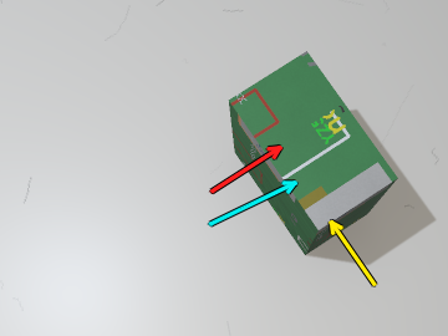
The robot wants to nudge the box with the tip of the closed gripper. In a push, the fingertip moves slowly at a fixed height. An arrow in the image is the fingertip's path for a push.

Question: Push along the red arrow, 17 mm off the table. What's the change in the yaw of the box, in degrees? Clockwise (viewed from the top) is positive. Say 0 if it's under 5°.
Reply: 22
